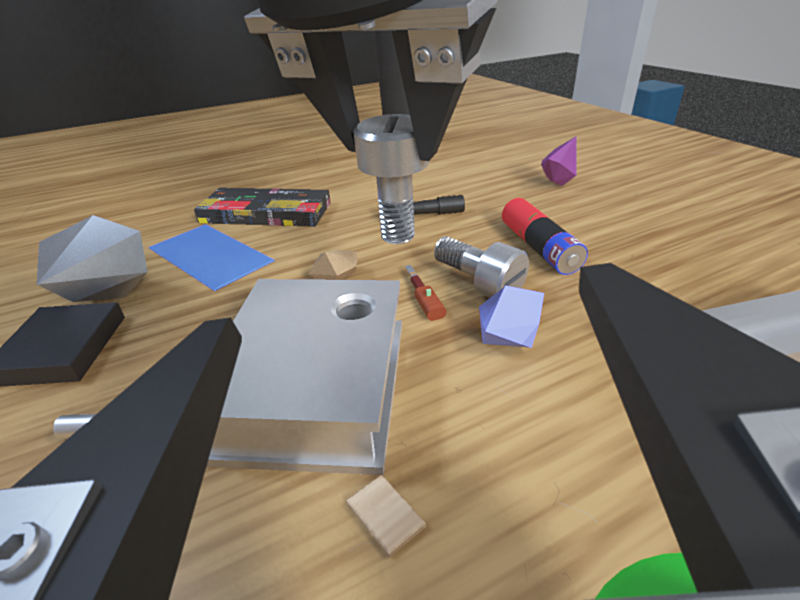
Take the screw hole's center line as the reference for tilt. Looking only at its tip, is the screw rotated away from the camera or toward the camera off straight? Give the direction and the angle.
Away from the camera, 2°
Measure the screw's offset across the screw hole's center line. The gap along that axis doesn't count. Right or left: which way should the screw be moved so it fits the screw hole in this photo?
left
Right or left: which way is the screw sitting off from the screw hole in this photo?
right
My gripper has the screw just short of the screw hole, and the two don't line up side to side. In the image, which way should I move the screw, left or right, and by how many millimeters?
Left, 23 mm
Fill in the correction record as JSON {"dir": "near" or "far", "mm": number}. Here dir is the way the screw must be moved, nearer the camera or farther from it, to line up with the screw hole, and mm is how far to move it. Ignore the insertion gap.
{"dir": "near", "mm": 21}
